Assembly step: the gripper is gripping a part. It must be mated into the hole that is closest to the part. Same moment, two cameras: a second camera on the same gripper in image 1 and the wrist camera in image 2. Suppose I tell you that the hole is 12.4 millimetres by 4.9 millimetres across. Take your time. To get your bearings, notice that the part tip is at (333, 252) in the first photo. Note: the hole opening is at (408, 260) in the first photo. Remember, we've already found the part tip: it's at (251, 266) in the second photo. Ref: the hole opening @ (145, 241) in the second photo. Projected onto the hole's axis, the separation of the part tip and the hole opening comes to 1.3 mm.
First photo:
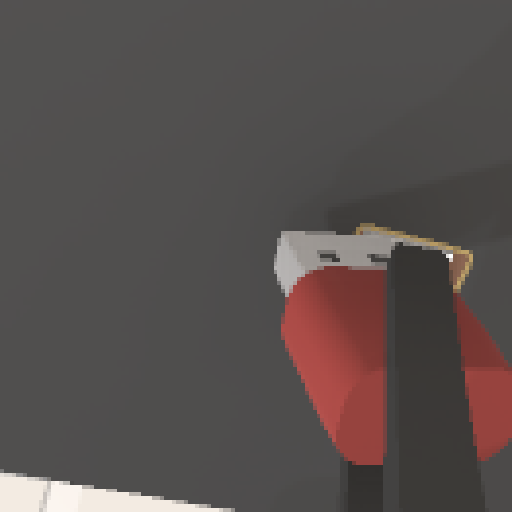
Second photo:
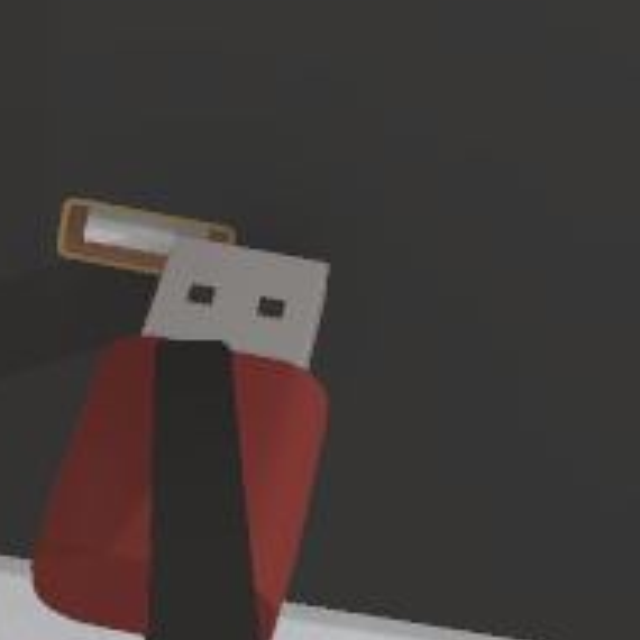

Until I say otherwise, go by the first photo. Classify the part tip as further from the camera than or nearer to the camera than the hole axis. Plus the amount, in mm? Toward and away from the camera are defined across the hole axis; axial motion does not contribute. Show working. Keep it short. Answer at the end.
The first photo: tip at (333, 252), hole at (408, 260)
The second photo: tip at (251, 266), hole at (145, 241)
Let g be the gap along the axis, d the offset away from the first photo's camera, and s the offset to the right in the first photo
s ≈ -7.4 mm
In the first photo it looks -2.7 mm out along the axis: 0.58 g + 0.82 d + 0.04 s = -2.7
In the second photo it looks 0.6 mm out along the axis: 0.63 g - 0.67 d + 0.39 s = 0.6
Solving: g = 1.4 mm, d = -3.9 mm
Answer: Nearer, 3.9 mm
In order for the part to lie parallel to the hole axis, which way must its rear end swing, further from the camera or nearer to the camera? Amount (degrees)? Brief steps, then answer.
Tip at (333, 252)
10 mm back along its center line: (362, 299)
If it were straight, that would be at (343, 311)
The difference has a component of 5.5 px nearer to the camera
At about 8.54 px/mm, that's 5.5 / 8.54 = 0.6 mm
Its rear end leans asin(0.6 / 10) = 3° that way, so its tip points further from the camera
Answer: Further, 3 degrees
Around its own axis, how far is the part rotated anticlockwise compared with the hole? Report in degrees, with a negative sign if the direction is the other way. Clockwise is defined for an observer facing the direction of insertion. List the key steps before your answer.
Across its tip, its midline runs from (277, 249) to (388, 255)
Matched to the hole, that would run from (279, 242) to (386, 262)
So it's rolled about 8° anticlockwise
Answer: 8
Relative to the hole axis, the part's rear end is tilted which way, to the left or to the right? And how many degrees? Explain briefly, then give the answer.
Tip at (333, 252)
10 mm back along its center line: (362, 299)
If it were straight, that would be at (343, 311)
The difference has a component of 20.9 px to the right
At about 10.63 px/mm, that's 20.9 / 10.63 = 2.0 mm
Its rear end leans asin(2.0 / 10) = 12° that way, so its tip points to the left
Answer: Right, 12 degrees
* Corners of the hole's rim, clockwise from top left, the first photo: (362, 226), (470, 255), (452, 292), (344, 265)
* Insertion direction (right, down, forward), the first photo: [-0.20, -0.43, 0.88]
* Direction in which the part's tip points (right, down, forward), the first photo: [-0.38, -0.33, 0.87]
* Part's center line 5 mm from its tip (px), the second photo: (236, 314)
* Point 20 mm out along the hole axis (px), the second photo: (113, 427)
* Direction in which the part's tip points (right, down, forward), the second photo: [0.19, -0.65, 0.73]
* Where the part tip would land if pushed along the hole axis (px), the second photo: (251, 256)
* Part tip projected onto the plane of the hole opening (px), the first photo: (332, 245)
